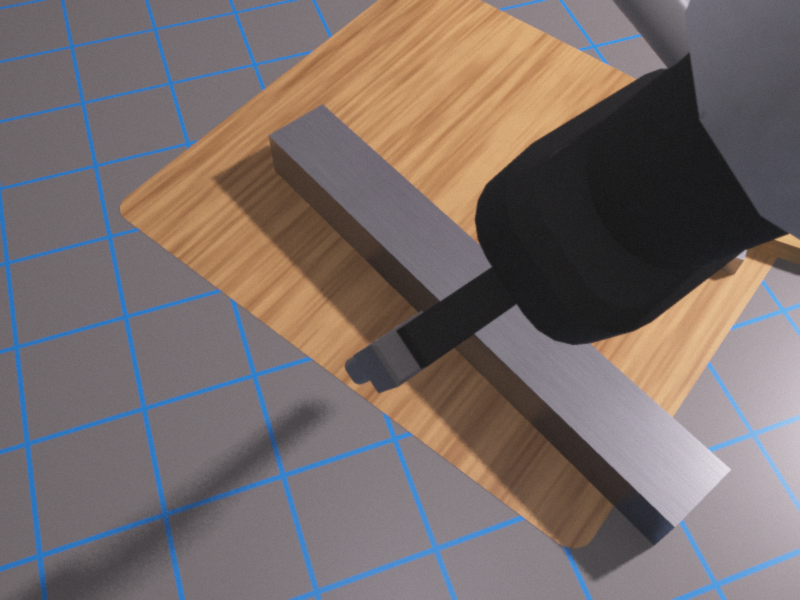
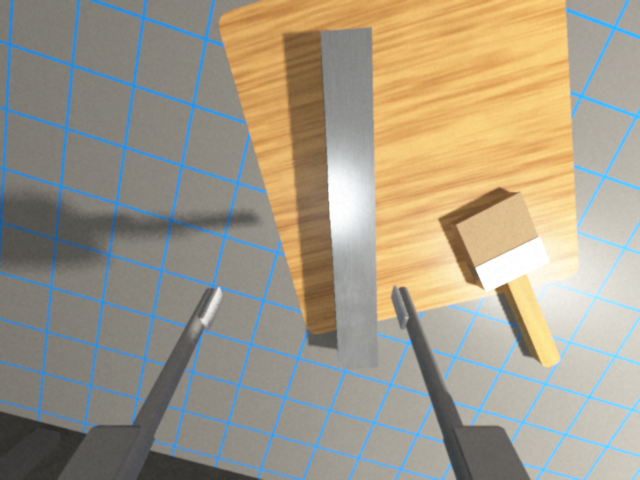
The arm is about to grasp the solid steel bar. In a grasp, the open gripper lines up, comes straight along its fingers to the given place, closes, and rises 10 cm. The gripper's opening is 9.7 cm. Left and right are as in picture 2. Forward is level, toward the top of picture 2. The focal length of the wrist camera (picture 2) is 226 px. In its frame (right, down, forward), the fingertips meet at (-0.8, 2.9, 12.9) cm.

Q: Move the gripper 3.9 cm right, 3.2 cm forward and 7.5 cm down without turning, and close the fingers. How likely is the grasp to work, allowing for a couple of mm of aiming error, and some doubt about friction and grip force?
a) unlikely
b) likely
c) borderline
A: c

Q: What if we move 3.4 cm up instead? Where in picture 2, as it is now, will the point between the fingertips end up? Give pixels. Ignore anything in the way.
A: (300, 324)

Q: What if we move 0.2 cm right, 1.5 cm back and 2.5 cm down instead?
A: (311, 296)

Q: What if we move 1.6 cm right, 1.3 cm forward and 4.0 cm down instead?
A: (332, 252)

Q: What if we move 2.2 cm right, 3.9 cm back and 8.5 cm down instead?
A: (335, 293)
